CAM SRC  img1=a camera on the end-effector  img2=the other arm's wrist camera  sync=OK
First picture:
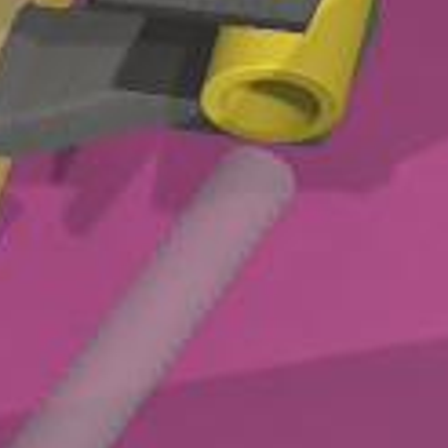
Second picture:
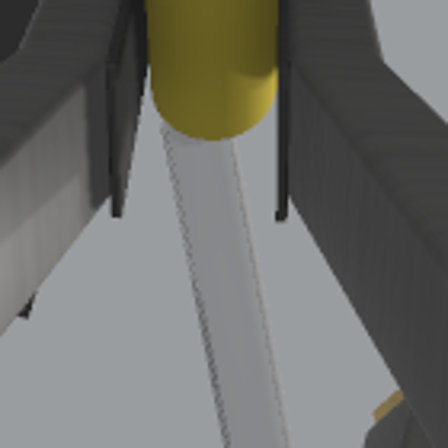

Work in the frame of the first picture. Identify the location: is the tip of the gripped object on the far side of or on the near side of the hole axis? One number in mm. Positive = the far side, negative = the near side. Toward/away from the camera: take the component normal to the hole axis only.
3

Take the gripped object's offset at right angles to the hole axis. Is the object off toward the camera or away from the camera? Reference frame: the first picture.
away from the camera

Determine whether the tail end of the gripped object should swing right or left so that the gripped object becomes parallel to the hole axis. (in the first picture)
right

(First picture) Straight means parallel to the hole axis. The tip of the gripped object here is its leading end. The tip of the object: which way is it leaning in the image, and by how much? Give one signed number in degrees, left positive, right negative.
-18°

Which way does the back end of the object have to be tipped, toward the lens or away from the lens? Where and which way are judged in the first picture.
Away from the lens
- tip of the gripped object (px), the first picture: x=258, y=173
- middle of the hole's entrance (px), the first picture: x=269, y=107
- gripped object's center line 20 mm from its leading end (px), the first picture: x=177, y=283
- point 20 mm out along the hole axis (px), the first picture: x=232, y=239
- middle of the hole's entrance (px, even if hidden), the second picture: x=214, y=84
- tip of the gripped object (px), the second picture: x=196, y=121
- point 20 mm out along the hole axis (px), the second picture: x=215, y=174
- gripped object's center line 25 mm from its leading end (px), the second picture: x=224, y=267
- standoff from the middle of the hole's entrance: 9 mm
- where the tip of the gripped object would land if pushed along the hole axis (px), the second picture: x=195, y=81
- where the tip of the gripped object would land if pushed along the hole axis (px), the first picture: x=273, y=118
